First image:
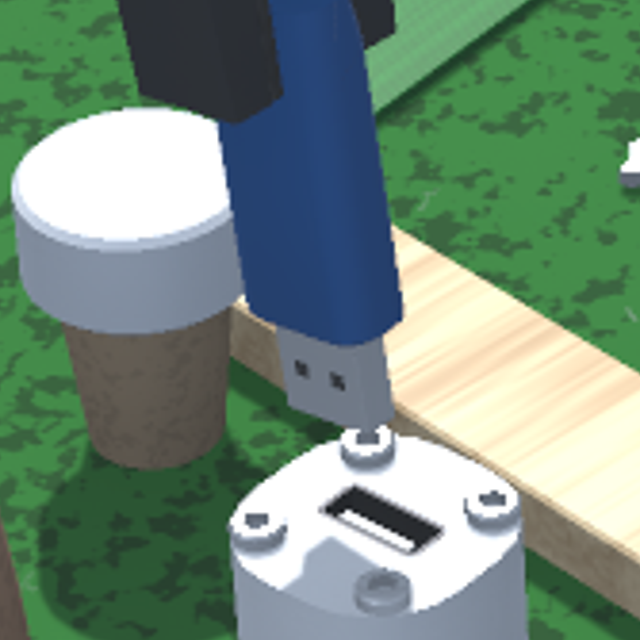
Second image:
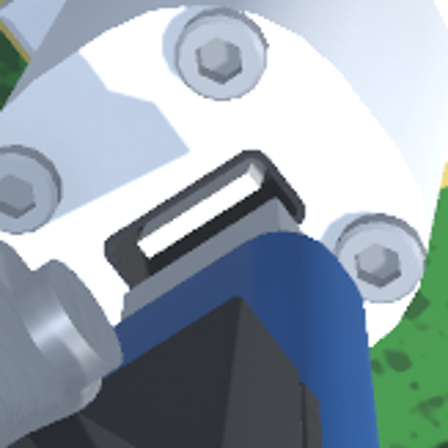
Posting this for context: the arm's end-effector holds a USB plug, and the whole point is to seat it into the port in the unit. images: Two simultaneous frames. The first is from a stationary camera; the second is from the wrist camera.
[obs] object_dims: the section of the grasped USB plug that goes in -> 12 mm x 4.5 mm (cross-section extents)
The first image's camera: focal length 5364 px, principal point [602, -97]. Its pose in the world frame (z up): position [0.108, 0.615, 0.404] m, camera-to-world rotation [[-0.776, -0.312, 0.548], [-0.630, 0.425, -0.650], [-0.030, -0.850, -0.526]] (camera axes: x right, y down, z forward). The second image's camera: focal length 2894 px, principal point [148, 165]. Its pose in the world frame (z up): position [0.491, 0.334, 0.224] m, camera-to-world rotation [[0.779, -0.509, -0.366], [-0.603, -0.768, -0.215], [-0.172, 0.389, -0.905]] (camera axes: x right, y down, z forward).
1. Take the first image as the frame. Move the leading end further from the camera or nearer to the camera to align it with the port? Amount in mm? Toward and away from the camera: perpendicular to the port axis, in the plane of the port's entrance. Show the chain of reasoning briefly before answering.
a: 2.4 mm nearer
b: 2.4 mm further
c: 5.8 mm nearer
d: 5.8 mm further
The first image: leading end at [342, 412], port at [382, 520]
The second image: leading end at [218, 272], port at [203, 230]
Let g be the gap along the axis, d the offset away from the first image's camera, and s the offset to the right in the first image
s ≈ -3.5 mm
In the first image it looks 11.6 mm out along the axis: 0.79 g + 0.62 d = 11.6
In the second image it looks 1.8 mm across the axis (right is positive): 0.99 d + 0.17 s = 1.8
Solving: g = 12.8 mm, d = 2.4 mm
=> a

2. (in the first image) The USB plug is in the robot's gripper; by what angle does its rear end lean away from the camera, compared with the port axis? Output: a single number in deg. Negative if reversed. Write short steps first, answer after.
If it were straight, the USB plug would be seen about 53° from end-on
It's seen about 61° from end-on
Its rear end leans 61 - 53 = 8° further from the camera, so its leading end points nearer to the camera
=> 8

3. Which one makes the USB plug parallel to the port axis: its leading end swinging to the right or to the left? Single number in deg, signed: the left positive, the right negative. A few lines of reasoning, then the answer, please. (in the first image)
Leading end at [342, 412]
30 mm back along its center line: [301, 162]
If it were straight, that would be at [326, 179]
The difference has a component of 23.2 px to the left
At about 9.7 px/mm, that's 23.2 / 9.7 = 2.4 mm
Its rear end leans asin(2.4 / 30) = 5° that way, so its leading end points to the right
=> 5
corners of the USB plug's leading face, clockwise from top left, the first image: [287, 407], [316, 388], [397, 417], [367, 436]
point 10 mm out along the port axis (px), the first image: [377, 445]
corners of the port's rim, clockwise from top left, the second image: [107, 247], [255, 153], [301, 213], [154, 305]
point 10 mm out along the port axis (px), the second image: [180, 293]
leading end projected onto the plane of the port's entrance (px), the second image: [246, 192]
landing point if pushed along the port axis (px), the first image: [348, 508]

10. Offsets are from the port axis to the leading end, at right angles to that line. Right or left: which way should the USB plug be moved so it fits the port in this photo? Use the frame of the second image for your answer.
left
